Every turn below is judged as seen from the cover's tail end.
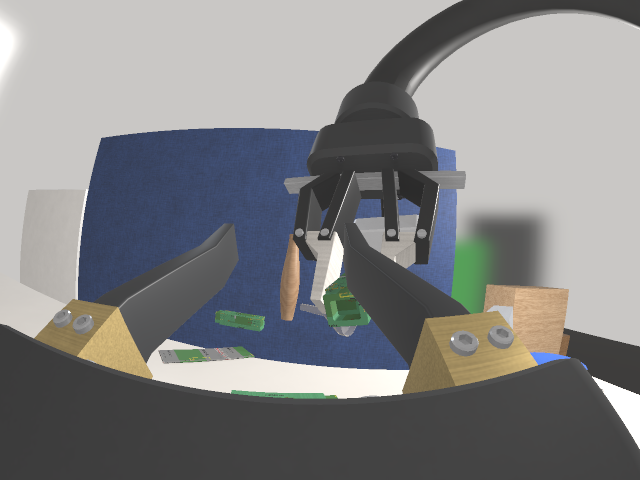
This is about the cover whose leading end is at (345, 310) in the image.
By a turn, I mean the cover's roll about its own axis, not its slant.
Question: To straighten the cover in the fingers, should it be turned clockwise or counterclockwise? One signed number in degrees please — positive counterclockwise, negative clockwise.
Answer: +10
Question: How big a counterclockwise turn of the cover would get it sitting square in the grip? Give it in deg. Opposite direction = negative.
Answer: +10
